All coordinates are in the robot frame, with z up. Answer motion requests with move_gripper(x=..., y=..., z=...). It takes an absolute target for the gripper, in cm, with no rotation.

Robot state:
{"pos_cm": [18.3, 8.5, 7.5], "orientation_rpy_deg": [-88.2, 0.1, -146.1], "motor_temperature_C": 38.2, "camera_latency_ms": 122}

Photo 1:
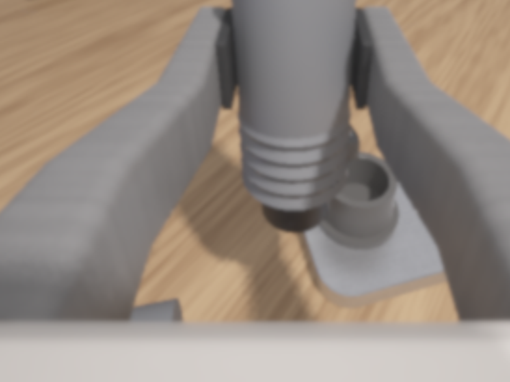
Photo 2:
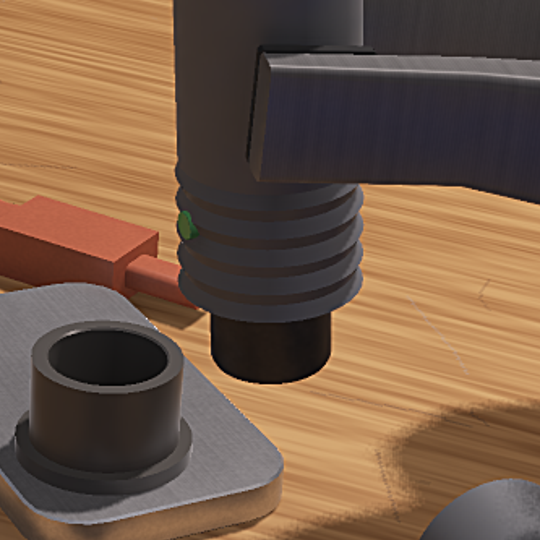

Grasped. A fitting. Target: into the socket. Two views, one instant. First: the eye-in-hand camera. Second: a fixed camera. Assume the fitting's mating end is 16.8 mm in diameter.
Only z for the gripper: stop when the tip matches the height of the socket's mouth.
move_gripper(x=18.3, y=8.5, z=6.5)
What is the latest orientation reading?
[-88.2, 0.1, -146.1]
